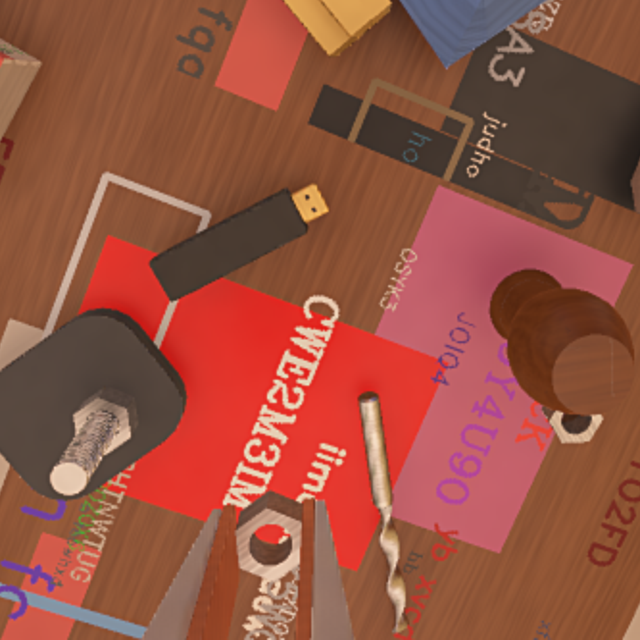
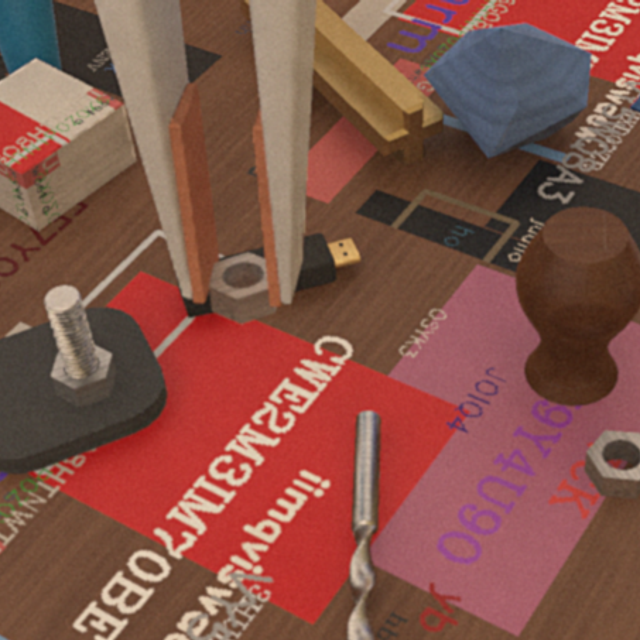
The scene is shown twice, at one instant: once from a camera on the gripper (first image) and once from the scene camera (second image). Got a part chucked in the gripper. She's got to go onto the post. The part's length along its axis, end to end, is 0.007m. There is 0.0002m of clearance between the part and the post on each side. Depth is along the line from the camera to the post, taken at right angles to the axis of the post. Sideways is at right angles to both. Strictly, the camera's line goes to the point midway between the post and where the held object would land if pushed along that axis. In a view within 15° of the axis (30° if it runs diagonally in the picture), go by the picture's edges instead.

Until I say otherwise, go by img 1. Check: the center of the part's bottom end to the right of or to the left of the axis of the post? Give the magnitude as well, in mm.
43 mm right

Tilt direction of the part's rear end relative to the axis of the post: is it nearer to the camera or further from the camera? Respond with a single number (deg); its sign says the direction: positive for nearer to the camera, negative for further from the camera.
4

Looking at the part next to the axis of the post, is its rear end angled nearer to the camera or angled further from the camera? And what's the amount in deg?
4° nearer
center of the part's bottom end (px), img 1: (273,524)
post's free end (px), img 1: (68,478)
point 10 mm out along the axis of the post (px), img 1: (49,509)
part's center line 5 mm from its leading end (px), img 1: (271,539)
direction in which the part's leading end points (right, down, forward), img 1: [-0.06, -0.06, 1.00]
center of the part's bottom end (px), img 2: (246,301)
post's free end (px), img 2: (61,297)
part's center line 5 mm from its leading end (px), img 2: (243,282)
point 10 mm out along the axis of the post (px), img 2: (52,263)
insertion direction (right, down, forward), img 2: [0.08, 0.67, 0.74]
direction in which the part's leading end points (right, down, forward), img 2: [0.08, 0.73, 0.68]
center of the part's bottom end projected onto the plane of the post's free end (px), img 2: (251,333)
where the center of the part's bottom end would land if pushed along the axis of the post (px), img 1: (276,495)

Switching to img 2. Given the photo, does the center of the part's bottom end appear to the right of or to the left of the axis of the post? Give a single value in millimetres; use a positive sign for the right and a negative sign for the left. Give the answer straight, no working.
37

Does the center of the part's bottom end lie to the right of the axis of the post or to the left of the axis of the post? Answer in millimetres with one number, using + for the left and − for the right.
-37

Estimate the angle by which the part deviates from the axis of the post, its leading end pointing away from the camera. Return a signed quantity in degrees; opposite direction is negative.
-4

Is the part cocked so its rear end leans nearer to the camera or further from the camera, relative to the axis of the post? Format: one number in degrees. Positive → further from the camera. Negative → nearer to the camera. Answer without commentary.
4
